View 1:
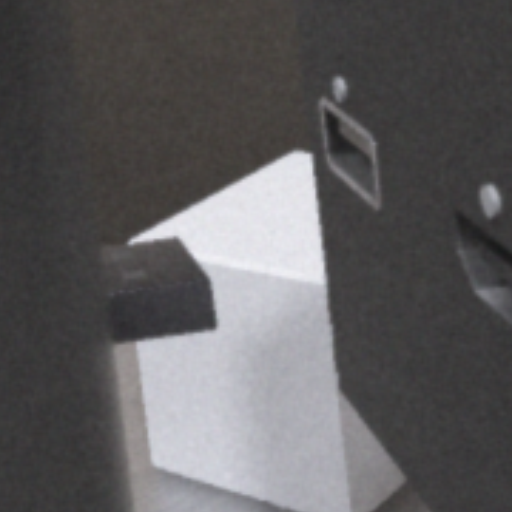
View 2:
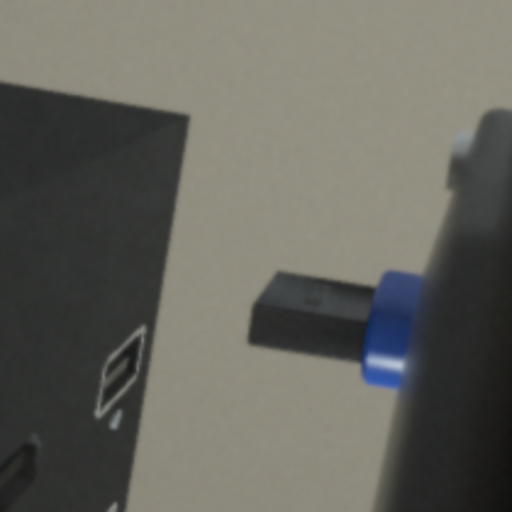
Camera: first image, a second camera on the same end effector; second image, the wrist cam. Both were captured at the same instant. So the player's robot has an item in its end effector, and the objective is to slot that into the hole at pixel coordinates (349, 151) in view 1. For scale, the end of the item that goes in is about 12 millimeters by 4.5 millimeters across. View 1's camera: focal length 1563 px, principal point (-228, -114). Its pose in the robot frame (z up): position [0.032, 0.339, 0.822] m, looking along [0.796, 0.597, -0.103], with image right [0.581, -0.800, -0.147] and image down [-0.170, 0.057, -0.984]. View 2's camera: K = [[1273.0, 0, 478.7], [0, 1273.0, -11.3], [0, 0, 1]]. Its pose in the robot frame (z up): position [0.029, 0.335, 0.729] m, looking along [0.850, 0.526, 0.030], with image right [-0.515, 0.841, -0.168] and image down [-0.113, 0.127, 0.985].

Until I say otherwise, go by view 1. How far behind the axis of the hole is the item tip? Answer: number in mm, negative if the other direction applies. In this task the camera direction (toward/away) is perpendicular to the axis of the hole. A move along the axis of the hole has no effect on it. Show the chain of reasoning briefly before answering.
View 1: tip at (198, 280), hole at (349, 151)
View 2: tip at (261, 306), hole at (121, 369)
Let g be the gap along the axis, d the offset away from view 1's camera, and s the offset downward in view 1
s ≈ 9.0 mm
In view 1 it looks 14.0 mm out along the axis: 0.96 g + 0.27 d - 0.01 s = 14.0
In view 2 it looks -8.8 mm across the axis (down is positive): -0.65 d - 0.76 s = -8.8
Solving: g = 13.8 mm, d = 3.0 mm
Answer: 3.0
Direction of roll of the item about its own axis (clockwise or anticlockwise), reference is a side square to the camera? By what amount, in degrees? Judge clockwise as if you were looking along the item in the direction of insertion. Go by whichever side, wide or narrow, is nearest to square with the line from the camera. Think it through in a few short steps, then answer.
Across its tip, its midline runs from (194, 255) to (202, 306)
Square to the camera, that would run from (192, 254) to (204, 308)
So it's rolled about 20° clockwise
Answer: 20° clockwise
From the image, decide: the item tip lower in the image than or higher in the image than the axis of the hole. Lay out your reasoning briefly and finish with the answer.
Tip at (198, 280), hole at (349, 151)
Gap along the axis ≈ 13.8 mm
Pushed straight in, it lands at (361, 260)
Its miss has a component of 109.9 px toward the bottom of the picture
Scale that way ≈ 12.28 px/mm
Offset = 109.9 / 12.28 = 8.9 mm
Answer: lower
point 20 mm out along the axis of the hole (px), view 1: (111, 182)
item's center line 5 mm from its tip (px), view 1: (139, 289)
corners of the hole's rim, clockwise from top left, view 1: (322, 103), (371, 142), (378, 203), (328, 159)
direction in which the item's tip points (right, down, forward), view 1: [0.99, -0.16, -0.05]
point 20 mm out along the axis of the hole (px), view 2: (304, 403)
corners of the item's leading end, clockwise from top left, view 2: (276, 269), (270, 308), (245, 346), (251, 303)
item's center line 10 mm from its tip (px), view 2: (354, 321)
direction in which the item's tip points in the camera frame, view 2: [-0.99, -0.15, 0.04]
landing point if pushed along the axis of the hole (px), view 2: (135, 283)
